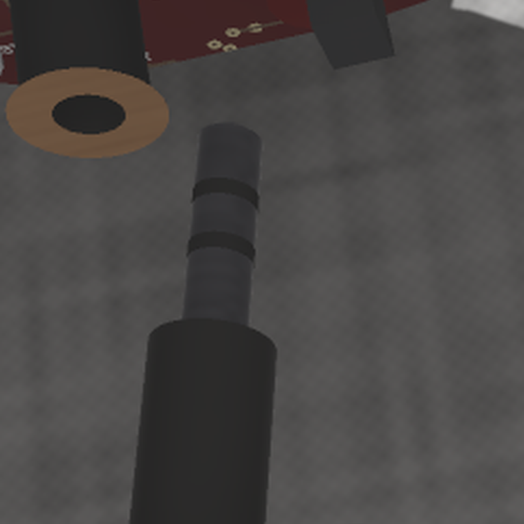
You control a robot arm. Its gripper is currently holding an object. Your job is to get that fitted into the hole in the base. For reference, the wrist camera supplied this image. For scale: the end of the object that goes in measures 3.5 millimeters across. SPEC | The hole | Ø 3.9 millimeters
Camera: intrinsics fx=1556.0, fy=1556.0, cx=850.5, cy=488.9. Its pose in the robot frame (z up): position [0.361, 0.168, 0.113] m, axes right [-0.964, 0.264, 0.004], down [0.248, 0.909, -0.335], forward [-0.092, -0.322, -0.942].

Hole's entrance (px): (89, 114)
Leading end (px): (231, 133)
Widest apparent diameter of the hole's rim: 74 px
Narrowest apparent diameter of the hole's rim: 40 px
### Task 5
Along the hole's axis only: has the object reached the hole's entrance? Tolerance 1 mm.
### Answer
No
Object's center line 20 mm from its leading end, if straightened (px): (281, 442)
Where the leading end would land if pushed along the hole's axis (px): (223, 83)
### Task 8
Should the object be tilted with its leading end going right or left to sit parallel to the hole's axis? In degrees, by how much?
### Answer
Left, 11.1°
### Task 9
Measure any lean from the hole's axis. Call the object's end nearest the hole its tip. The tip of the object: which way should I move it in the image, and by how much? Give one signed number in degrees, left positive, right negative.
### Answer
11.1°
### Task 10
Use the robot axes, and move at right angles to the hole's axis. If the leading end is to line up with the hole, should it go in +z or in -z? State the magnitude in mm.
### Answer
0 mm
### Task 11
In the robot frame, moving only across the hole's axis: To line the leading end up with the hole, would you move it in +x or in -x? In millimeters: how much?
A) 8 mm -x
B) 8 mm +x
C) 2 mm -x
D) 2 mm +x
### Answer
B
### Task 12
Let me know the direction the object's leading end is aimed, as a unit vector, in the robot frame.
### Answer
[-0.19, -0.98, -0.05]
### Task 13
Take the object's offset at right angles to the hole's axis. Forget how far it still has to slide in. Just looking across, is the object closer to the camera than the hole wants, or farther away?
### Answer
closer
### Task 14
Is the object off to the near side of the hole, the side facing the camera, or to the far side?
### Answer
near
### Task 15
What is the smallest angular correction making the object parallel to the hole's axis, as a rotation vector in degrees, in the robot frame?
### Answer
[-3, 0, 11]
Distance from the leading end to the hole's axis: 8 mm
